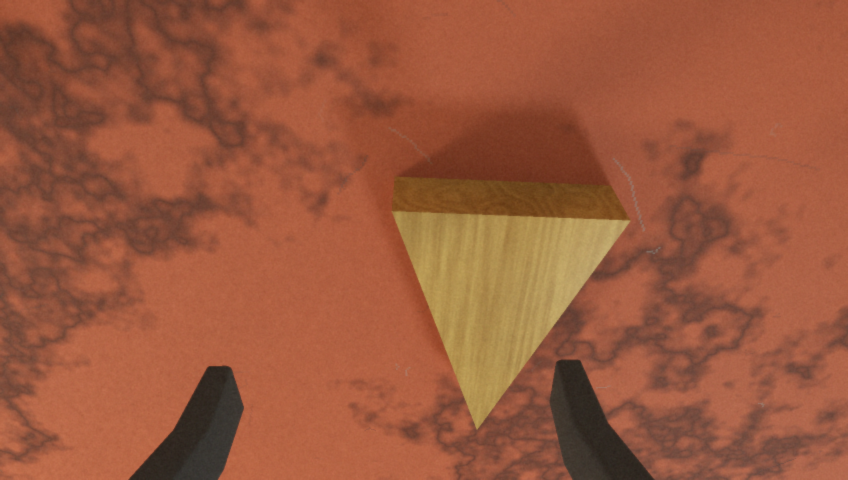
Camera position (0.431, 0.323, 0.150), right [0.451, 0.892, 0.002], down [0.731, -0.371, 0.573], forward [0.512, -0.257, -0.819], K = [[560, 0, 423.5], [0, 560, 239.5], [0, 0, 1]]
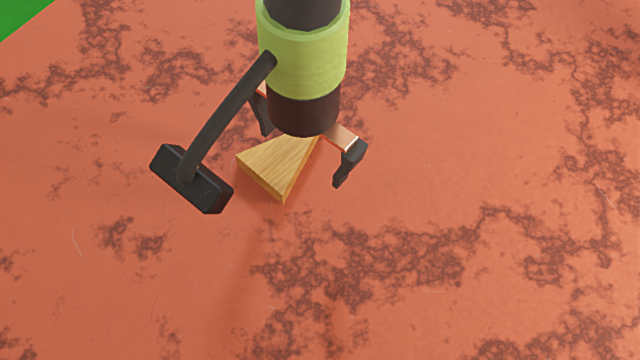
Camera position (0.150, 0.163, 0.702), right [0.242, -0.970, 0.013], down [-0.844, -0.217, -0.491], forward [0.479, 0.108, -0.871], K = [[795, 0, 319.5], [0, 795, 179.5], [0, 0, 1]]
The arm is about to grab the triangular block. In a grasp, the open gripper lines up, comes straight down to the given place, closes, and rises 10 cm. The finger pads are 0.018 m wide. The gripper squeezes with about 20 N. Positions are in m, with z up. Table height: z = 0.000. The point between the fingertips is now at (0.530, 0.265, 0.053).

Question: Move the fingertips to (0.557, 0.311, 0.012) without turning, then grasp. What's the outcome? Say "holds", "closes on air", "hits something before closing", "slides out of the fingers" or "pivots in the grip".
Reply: hits something before closing

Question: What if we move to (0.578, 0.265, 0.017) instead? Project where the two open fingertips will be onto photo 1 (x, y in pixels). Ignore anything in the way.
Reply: (348, 389) and (578, 385)
